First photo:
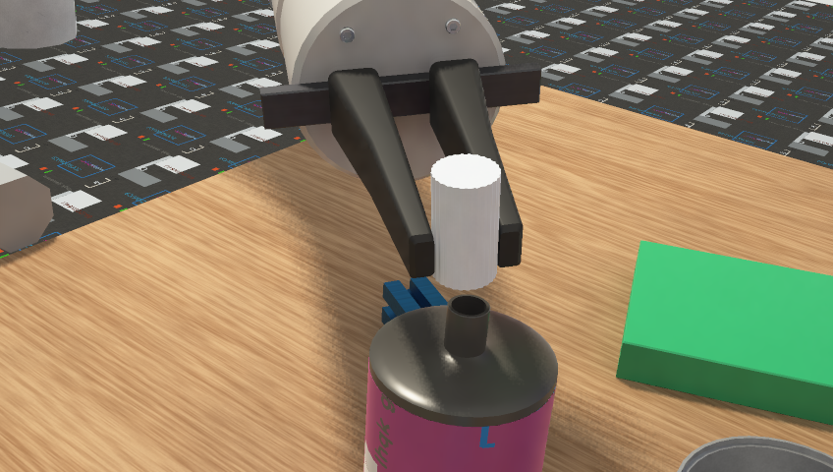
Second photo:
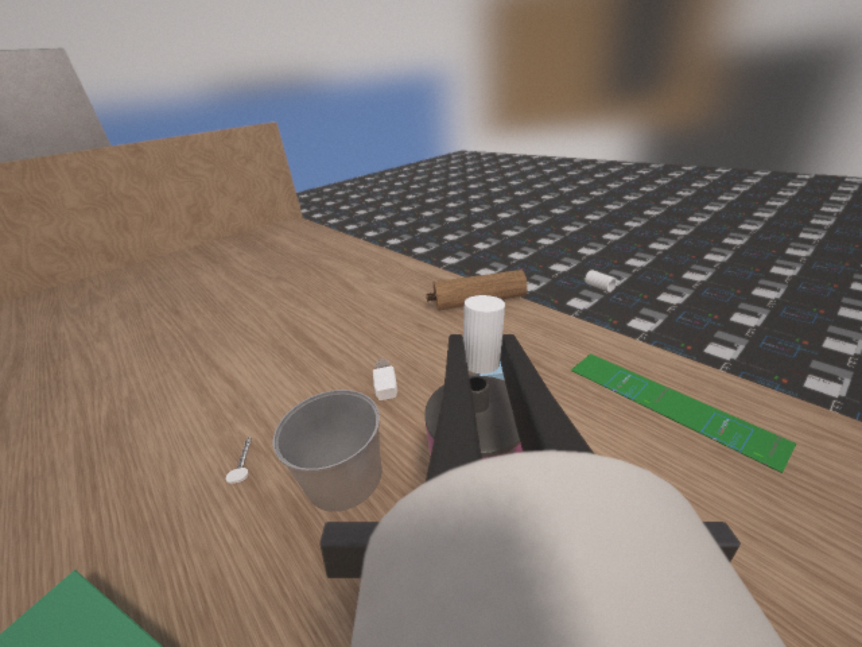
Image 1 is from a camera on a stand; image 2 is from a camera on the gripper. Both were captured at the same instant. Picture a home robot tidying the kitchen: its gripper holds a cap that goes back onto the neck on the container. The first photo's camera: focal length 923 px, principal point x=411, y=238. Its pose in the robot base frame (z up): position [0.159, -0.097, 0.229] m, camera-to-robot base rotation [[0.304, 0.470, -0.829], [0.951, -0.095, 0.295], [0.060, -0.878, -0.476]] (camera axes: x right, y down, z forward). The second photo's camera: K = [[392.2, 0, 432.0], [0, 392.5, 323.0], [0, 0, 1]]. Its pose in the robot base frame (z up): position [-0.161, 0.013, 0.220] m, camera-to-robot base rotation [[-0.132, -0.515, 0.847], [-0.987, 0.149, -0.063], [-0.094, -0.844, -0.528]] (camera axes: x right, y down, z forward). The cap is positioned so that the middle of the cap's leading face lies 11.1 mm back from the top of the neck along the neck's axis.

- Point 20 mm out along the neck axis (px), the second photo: x=474, y=348
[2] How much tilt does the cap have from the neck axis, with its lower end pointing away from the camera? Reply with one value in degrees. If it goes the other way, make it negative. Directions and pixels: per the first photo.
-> 6
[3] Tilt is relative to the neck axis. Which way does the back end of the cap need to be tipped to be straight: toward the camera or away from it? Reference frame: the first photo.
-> The back end needs to be tipped away from the camera.
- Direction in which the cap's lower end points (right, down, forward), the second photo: [0.00, 0.89, 0.46]
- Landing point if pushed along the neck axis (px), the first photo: x=460, y=307
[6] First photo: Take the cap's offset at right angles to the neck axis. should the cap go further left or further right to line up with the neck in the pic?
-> further right
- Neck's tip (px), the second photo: x=476, y=384
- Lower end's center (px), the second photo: x=480, y=363
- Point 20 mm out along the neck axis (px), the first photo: x=476, y=237
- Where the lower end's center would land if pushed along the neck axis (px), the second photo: x=481, y=382
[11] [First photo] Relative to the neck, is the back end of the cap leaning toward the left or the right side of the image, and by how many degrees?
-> Toward the left side, 4 degrees
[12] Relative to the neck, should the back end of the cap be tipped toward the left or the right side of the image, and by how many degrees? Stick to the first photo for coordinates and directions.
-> Toward the right side, 4 degrees
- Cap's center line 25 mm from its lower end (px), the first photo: x=465, y=185
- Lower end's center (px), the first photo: x=464, y=270
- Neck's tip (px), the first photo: x=469, y=305
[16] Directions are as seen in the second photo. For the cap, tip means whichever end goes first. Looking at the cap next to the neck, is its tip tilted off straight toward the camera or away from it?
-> Its tip is tilted off toward the camera.
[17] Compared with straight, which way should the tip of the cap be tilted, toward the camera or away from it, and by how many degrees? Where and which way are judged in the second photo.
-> Away from the camera, 5°
